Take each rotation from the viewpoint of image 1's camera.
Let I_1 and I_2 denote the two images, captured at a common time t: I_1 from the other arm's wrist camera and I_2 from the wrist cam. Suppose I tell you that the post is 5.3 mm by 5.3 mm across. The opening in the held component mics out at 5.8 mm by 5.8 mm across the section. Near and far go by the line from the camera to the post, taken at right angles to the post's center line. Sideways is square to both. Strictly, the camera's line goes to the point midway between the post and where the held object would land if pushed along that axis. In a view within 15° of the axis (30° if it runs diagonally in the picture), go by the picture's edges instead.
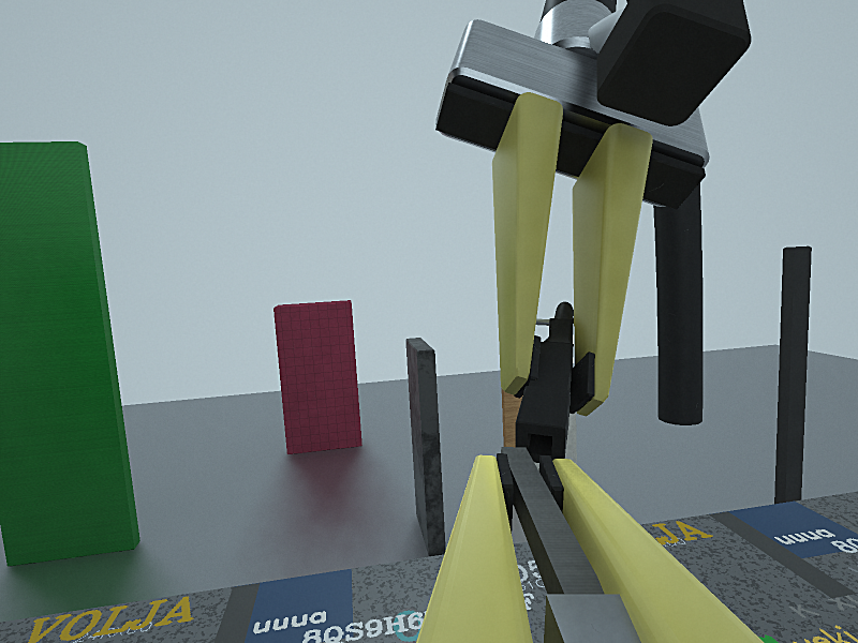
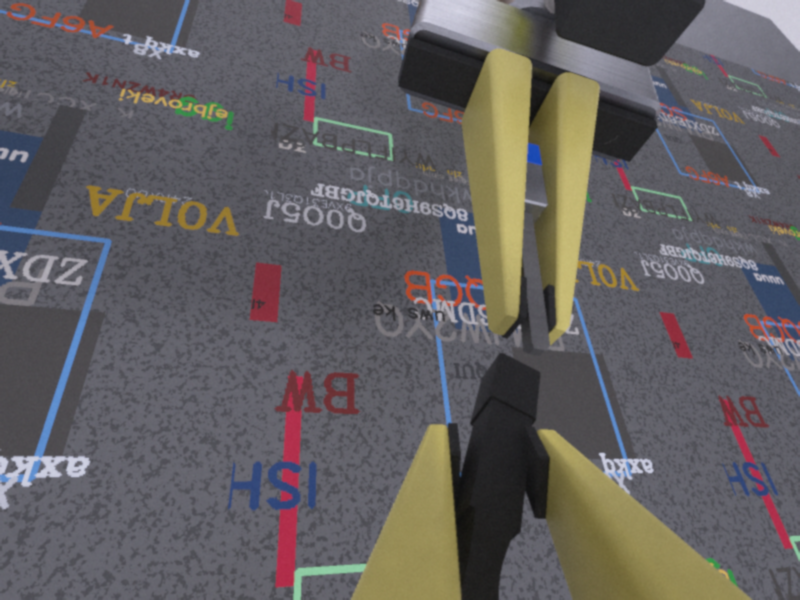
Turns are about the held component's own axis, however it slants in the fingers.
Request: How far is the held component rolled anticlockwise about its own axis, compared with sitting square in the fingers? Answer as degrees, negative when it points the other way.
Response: +22
